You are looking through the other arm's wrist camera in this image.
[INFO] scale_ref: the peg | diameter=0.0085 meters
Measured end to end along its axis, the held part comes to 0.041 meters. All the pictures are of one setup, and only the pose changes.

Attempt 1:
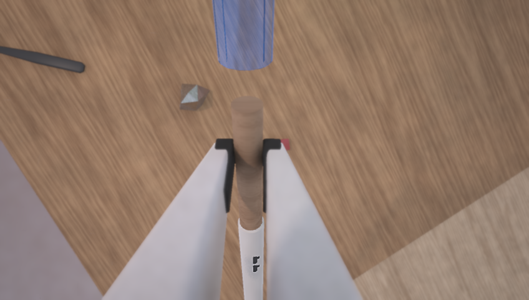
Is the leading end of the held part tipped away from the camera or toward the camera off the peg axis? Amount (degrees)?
0°
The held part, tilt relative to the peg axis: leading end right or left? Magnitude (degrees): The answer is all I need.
0°
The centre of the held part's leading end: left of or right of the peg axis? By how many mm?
0.0 mm
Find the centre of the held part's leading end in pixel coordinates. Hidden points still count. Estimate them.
[245, 59]
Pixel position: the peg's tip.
[247, 104]
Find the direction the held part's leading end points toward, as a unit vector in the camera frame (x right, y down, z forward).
[-0.01, 0.76, 0.64]

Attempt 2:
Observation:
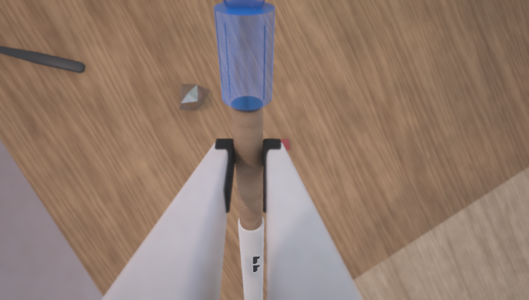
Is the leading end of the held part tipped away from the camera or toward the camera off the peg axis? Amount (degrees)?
0°
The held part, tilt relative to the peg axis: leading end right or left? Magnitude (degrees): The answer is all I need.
0°
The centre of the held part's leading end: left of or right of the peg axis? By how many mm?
right, 0.1 mm
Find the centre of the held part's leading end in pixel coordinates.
[247, 97]
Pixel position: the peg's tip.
[247, 104]
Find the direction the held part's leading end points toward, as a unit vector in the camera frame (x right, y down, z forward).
[-0.01, 0.76, 0.64]

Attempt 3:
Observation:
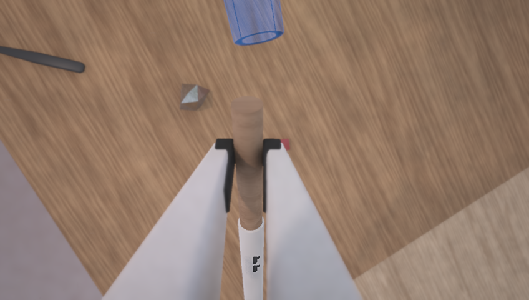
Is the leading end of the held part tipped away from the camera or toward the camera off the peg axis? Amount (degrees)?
toward, 6°
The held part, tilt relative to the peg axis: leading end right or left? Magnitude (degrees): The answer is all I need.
right, 11°
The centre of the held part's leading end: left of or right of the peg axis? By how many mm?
right, 3.3 mm
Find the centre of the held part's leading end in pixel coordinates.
[258, 37]
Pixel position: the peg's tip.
[247, 104]
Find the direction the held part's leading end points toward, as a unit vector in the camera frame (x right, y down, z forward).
[0.18, 0.81, 0.55]

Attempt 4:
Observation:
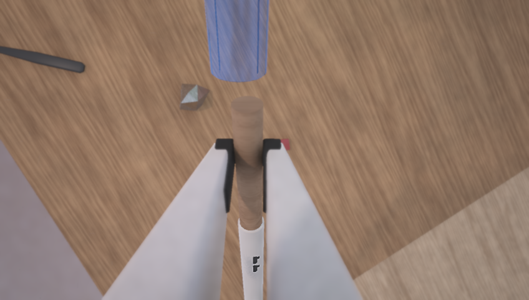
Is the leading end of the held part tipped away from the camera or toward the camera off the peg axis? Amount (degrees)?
toward, 3°
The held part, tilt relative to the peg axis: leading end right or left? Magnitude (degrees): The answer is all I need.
left, 1°
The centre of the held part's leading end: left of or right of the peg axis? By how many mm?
left, 1.6 mm
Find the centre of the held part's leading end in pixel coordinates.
[238, 71]
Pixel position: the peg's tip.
[247, 104]
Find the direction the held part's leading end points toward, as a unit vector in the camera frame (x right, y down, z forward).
[-0.03, 0.79, 0.61]

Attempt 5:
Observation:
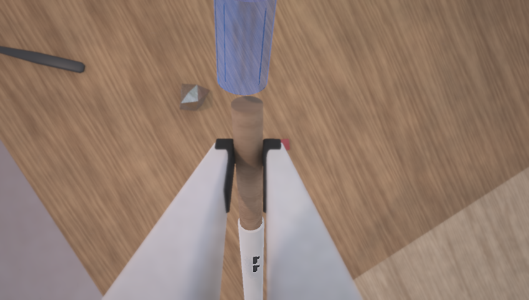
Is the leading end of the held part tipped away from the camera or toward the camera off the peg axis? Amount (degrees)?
away, 8°
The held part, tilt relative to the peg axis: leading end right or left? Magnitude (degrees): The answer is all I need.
left, 4°
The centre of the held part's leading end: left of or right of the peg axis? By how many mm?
left, 1.0 mm
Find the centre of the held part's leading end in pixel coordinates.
[242, 80]
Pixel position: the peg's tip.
[247, 104]
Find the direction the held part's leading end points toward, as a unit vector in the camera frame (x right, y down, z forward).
[-0.09, 0.67, 0.74]

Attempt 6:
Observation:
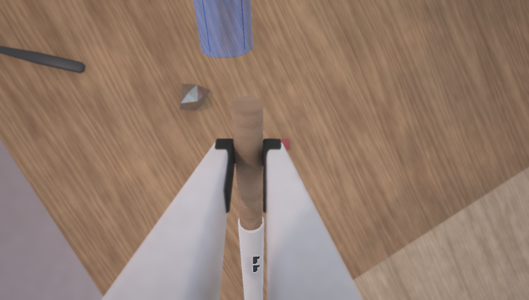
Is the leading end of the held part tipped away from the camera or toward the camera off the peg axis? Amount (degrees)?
toward, 1°
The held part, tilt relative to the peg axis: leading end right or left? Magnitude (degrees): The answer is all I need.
right, 2°
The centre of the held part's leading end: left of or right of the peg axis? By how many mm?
left, 4.2 mm
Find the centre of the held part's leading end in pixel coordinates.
[227, 49]
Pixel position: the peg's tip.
[247, 104]
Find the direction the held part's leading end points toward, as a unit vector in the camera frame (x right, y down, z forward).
[0.02, 0.78, 0.63]

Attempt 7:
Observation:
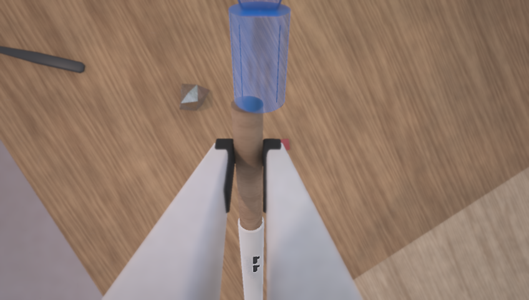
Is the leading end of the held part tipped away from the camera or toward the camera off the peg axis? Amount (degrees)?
0°
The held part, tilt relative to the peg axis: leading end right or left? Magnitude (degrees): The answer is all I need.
0°
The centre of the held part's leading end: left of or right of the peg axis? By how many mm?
right, 3.3 mm
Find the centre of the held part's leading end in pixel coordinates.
[259, 100]
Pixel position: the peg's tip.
[247, 104]
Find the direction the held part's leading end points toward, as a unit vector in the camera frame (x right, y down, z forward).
[-0.01, 0.76, 0.64]
